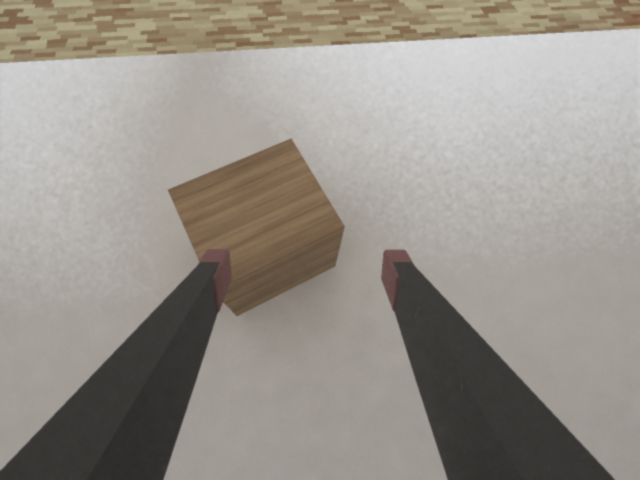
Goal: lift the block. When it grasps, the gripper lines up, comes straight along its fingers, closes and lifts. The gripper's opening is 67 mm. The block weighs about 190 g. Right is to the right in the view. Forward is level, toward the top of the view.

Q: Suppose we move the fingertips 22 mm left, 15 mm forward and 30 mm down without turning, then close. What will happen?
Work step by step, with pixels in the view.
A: Open fingertips: [201, 254] and [328, 254]
Their height above the table: 58 mm
Way in: a finger hits the block at [195, 251].
Answer: A finger hits the block on the way in.

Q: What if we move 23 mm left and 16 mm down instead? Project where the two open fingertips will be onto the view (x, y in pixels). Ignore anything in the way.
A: [188, 274] and [328, 274]

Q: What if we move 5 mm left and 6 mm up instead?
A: [216, 260] and [373, 260]

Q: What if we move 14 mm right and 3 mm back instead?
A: [263, 271] and [414, 271]

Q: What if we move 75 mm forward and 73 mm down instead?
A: [260, 195] and [355, 195]
